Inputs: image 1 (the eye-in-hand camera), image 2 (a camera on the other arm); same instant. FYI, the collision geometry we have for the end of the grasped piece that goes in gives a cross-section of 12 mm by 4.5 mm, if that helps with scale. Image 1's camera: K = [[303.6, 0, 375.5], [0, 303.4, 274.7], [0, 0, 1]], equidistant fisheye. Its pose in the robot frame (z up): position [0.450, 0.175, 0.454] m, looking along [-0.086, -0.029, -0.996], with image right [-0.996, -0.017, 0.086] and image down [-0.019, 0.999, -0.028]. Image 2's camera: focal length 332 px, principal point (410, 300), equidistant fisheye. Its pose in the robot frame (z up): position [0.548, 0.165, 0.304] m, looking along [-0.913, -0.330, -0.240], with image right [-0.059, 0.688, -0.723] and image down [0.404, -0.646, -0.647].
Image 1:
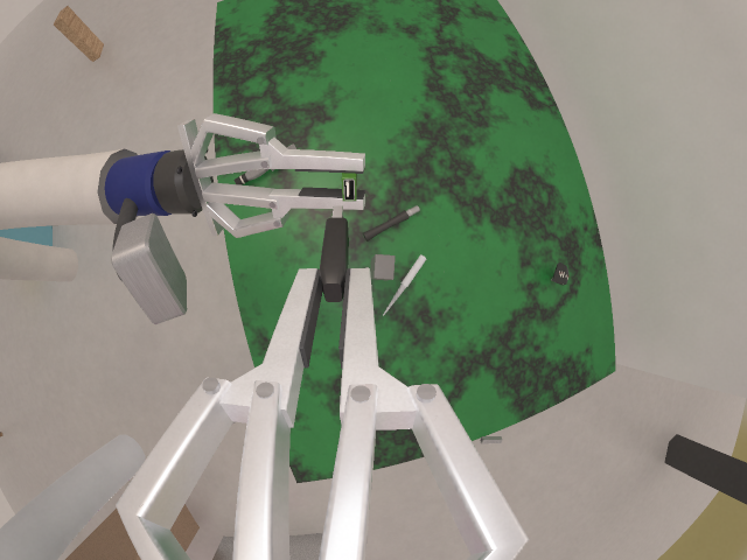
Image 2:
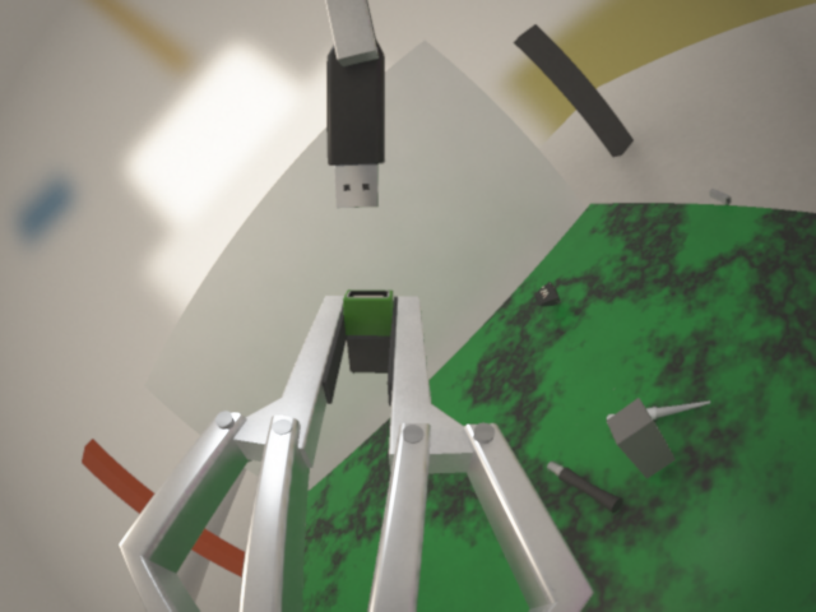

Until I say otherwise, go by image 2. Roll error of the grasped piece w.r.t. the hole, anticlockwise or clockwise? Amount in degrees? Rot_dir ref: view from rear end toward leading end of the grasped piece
0 deg

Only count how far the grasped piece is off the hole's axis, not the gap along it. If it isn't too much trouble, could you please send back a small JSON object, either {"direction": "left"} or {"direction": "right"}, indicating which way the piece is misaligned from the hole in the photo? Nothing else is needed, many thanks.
{"direction": "left"}

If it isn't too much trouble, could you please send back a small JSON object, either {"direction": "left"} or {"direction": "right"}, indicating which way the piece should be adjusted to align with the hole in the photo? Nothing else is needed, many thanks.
{"direction": "right"}

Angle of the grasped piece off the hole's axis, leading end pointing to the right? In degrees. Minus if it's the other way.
0

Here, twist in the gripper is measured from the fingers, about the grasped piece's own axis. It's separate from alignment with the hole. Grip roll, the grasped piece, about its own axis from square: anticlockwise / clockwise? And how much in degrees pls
0 deg

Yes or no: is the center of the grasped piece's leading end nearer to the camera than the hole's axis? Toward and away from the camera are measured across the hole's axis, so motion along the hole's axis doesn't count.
yes

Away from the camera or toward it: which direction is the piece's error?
Toward the camera.

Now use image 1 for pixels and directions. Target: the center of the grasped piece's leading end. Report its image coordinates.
(339, 216)

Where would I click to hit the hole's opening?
(349, 189)

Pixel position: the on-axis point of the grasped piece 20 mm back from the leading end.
(336, 242)

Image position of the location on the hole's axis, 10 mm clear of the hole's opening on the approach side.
(348, 198)

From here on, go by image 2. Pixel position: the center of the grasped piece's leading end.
(358, 206)

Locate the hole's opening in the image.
(368, 293)

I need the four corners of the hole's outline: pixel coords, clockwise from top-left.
(350, 290), (388, 291), (387, 297), (347, 297)

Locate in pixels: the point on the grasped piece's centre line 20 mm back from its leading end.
(356, 136)

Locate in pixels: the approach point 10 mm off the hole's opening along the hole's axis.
(366, 264)

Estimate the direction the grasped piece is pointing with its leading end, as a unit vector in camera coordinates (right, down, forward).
[0.00, 0.91, 0.41]

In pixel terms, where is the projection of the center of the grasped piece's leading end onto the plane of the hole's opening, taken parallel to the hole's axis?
(362, 299)

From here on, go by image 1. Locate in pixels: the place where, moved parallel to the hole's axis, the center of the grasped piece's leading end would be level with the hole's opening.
(341, 187)
